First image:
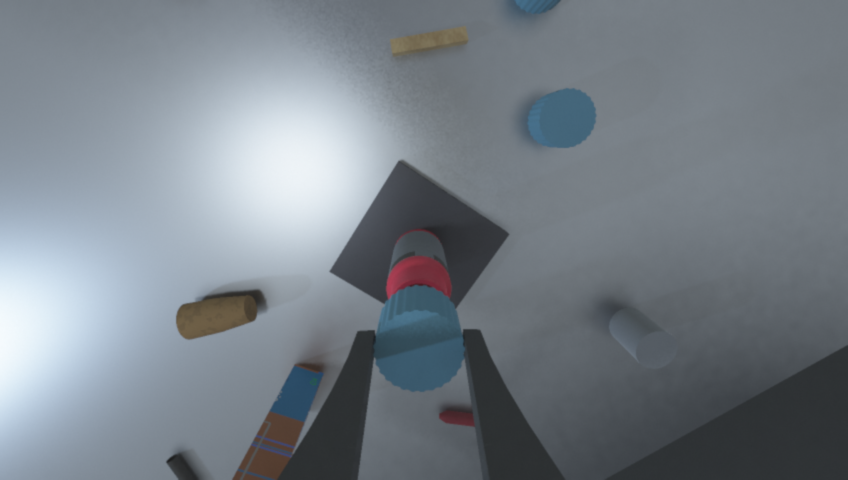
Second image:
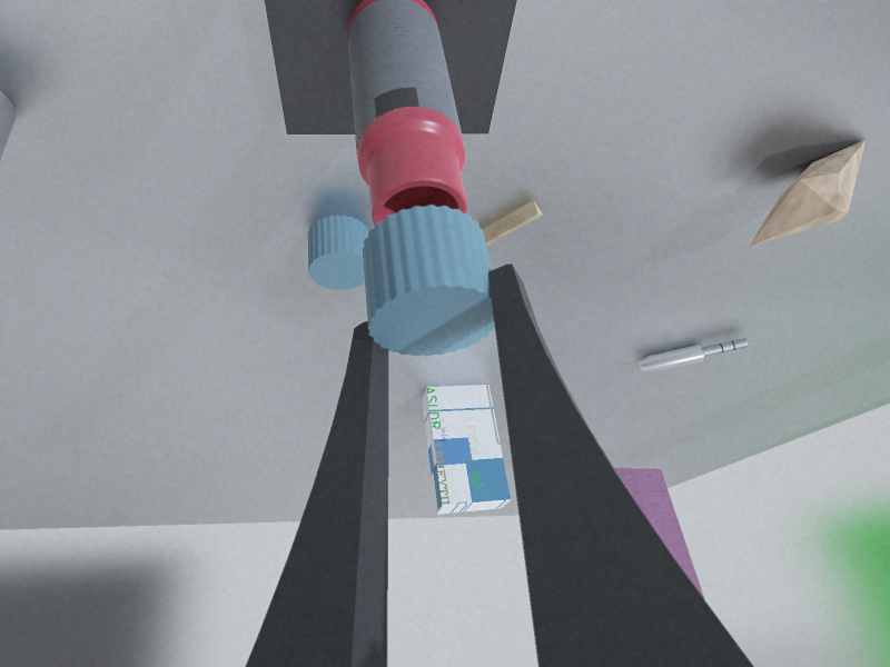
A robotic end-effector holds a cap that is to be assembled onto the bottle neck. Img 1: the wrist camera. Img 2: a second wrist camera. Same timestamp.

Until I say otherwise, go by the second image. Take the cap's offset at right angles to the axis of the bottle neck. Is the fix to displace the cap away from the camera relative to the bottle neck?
Yes
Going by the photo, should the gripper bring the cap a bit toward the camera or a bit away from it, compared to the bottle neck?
A bit away from the camera, 0.8 mm.
